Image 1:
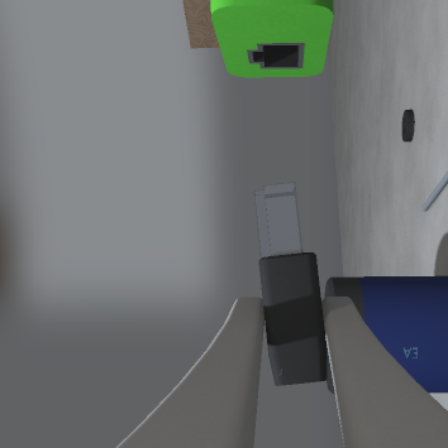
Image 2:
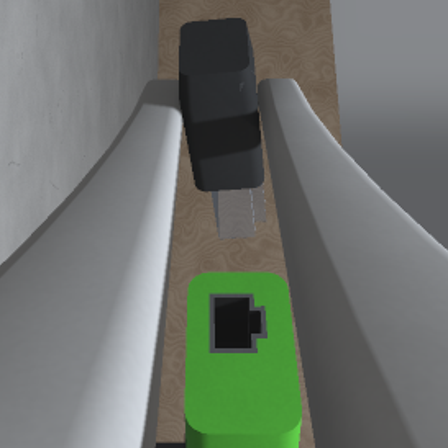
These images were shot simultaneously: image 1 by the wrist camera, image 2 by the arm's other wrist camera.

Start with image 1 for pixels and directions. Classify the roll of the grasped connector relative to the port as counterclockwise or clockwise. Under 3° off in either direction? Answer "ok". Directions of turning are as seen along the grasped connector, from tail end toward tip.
ok
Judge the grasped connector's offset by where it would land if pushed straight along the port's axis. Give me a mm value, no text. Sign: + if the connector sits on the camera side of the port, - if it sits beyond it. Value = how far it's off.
-3
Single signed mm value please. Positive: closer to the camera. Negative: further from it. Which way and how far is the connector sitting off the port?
-3
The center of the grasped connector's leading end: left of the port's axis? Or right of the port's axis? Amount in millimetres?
1 mm left
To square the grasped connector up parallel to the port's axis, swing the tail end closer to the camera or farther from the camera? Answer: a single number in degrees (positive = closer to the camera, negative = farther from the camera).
-7
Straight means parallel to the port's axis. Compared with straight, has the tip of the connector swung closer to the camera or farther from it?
farther
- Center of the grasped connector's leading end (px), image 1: (279, 190)
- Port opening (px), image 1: (281, 56)
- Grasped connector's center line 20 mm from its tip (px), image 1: (289, 282)
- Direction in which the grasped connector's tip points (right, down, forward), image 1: [-0.11, -0.99, 0.10]
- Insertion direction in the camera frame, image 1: [-0.01, -1.00, -0.03]
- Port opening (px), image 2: (232, 322)
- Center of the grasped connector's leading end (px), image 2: (236, 213)
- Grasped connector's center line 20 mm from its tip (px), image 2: (226, 140)
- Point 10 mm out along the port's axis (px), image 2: (232, 289)
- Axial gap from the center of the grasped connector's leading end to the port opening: 27 mm
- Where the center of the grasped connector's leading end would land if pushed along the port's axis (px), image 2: (234, 308)
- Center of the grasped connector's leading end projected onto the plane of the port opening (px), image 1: (278, 62)
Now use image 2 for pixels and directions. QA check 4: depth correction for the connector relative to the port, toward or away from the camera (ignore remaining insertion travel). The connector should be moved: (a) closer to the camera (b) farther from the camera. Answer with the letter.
a
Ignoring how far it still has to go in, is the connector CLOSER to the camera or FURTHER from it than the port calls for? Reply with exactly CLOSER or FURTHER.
FURTHER
